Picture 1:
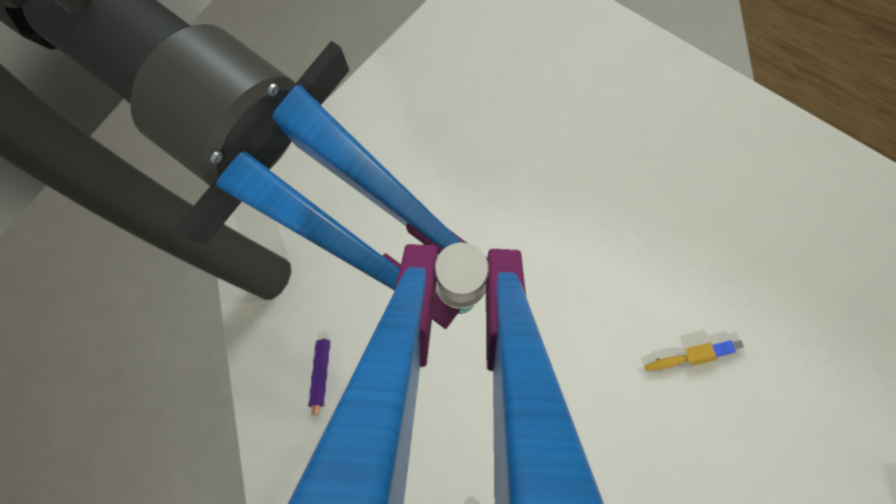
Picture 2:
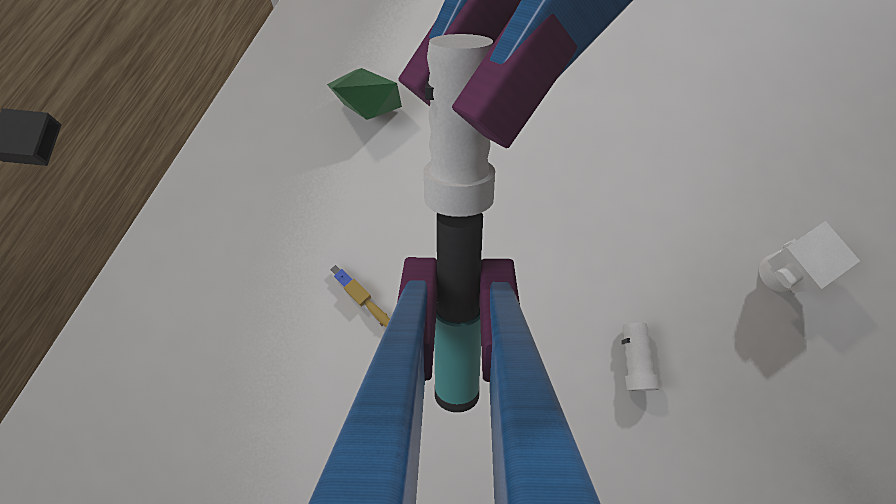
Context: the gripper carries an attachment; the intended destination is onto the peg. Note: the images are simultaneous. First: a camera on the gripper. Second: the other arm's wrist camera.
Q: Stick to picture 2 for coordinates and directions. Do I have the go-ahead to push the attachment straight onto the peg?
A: Yes. It's lined up and straight, so slide it straight on.
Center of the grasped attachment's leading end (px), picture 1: (461, 282)
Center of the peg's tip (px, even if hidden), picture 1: (460, 284)
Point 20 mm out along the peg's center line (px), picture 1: (461, 278)
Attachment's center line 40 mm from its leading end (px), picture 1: (461, 268)
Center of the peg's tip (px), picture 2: (459, 215)
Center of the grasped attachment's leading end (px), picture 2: (458, 199)
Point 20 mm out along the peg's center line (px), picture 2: (460, 147)
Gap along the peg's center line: 5.0 mm
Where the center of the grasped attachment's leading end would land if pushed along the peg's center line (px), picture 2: (458, 216)
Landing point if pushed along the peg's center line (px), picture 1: (460, 283)
